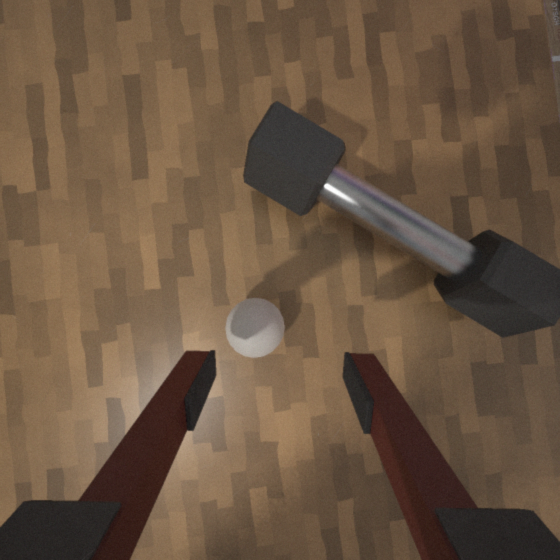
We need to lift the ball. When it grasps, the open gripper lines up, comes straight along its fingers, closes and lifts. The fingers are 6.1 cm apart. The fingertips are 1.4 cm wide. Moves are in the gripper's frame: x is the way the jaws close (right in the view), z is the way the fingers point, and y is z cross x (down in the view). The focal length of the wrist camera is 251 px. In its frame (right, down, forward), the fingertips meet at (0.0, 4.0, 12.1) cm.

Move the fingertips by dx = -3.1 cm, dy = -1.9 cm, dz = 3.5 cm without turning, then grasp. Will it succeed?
No.

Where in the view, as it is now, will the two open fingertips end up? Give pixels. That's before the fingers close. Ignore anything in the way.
(177, 299) and (279, 301)

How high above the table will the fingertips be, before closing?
3.1 cm
